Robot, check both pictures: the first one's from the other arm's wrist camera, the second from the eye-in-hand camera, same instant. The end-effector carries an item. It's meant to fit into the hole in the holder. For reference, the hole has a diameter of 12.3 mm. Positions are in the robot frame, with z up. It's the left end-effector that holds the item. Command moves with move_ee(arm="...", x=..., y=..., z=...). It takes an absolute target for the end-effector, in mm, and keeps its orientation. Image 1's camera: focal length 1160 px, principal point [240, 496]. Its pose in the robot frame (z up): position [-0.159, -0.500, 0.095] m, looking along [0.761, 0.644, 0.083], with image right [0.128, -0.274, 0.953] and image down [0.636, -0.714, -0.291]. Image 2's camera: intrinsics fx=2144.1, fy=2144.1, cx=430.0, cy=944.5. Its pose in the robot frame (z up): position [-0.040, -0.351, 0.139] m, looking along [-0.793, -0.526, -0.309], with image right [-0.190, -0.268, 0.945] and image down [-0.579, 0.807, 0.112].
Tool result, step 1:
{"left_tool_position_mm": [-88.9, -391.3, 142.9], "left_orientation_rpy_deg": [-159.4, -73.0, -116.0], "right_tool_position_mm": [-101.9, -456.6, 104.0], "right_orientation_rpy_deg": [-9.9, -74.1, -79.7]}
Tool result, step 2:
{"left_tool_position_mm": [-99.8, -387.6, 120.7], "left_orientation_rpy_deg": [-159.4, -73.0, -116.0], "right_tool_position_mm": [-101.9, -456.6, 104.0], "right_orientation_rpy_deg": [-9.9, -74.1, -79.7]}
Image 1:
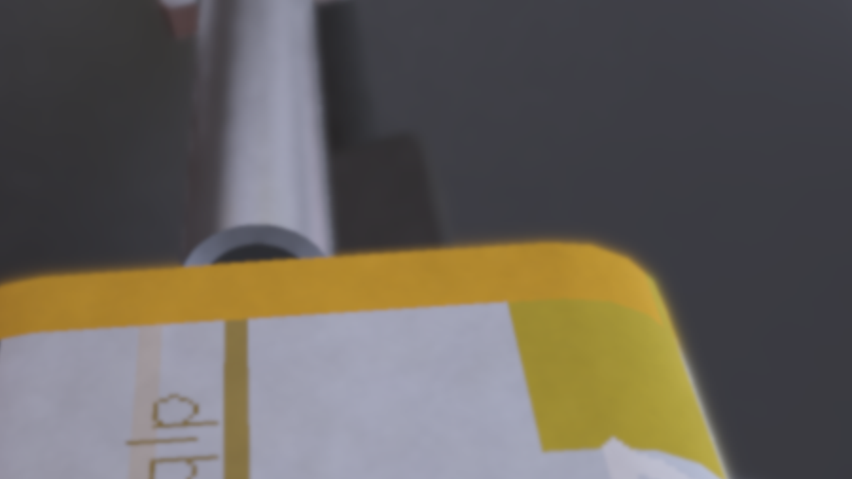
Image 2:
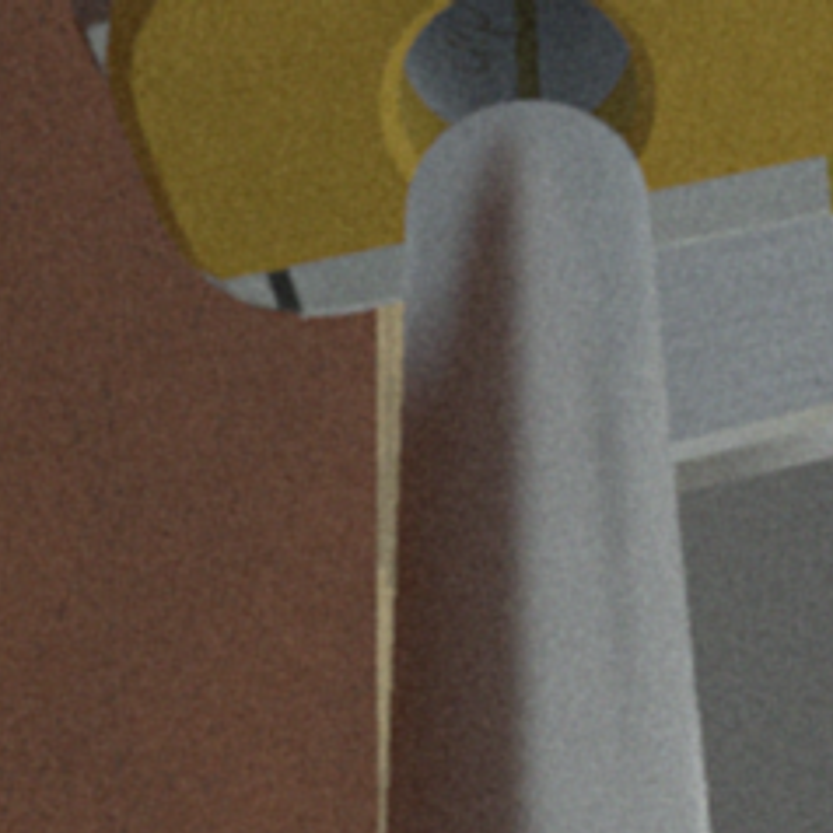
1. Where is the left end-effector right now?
[-99.8, -387.6, 120.7]
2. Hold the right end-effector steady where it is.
move_ee(arm="right", x=-101.9, y=-456.6, z=104.0)
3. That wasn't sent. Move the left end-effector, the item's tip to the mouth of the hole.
move_ee(arm="left", x=-100.0, y=-396.6, z=117.9)
